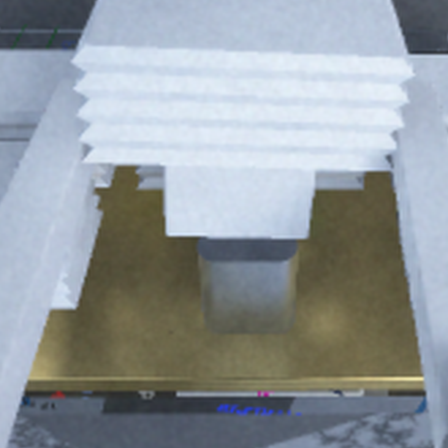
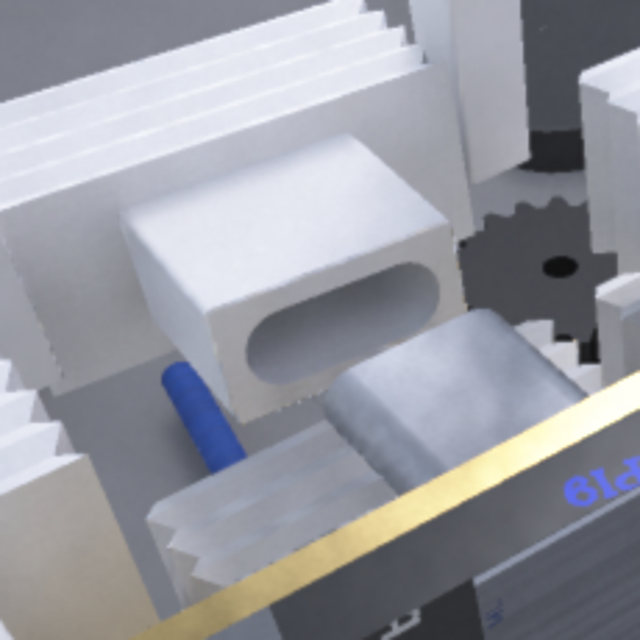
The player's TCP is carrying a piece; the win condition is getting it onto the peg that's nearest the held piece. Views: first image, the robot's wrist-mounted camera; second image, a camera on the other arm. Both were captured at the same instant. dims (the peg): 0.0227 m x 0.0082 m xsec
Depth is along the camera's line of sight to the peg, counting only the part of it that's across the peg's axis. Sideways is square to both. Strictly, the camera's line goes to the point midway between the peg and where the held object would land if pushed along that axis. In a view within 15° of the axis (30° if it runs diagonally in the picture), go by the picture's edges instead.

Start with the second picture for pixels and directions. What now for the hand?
Swing the piece's back end 4.6 degrees toward the viewer, pivoting on its leading end. Move the piece 1.8 mm toward the top of the picture. Then push it straight on.

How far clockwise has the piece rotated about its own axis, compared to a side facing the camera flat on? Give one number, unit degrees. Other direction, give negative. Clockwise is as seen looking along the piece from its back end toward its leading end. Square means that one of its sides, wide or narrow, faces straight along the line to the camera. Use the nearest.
-25.8

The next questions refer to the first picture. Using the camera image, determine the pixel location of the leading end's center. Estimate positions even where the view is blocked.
[238, 208]

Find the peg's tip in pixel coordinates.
[247, 245]

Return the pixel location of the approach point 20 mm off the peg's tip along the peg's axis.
[245, 185]

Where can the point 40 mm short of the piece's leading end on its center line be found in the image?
[246, 59]

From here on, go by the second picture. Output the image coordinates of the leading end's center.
[345, 323]

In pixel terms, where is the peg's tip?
[416, 369]

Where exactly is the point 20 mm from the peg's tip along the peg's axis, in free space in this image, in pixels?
[322, 279]

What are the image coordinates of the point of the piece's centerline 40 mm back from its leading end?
[202, 173]

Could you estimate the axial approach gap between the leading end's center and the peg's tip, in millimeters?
12.0 mm

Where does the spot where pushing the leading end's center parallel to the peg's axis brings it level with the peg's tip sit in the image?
[403, 379]

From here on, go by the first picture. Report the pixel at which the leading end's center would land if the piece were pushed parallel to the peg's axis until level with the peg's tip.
[239, 243]
